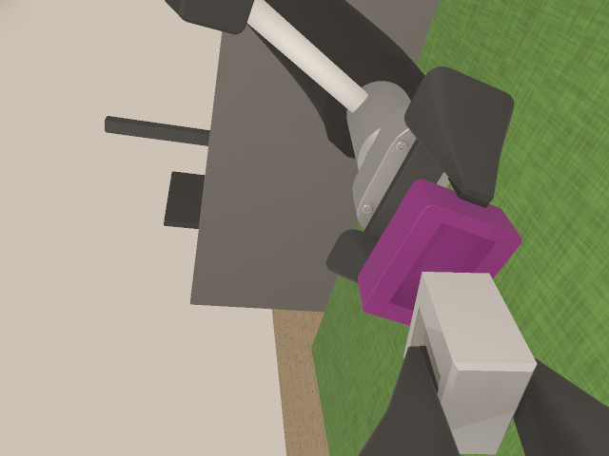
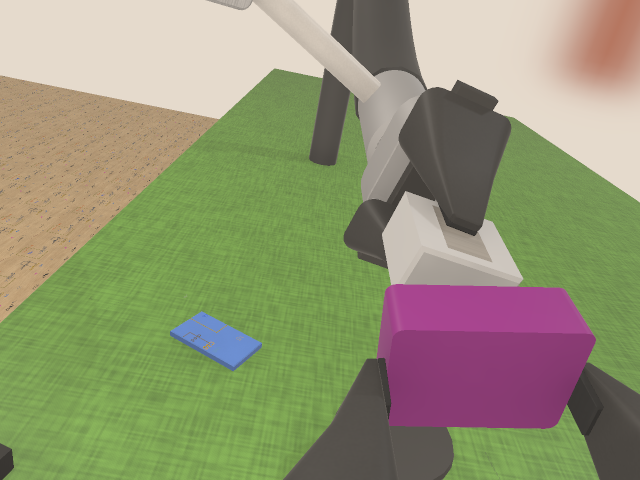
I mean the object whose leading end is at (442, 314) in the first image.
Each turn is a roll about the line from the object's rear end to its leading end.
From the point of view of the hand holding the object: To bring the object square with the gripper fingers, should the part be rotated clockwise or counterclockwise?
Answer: counterclockwise
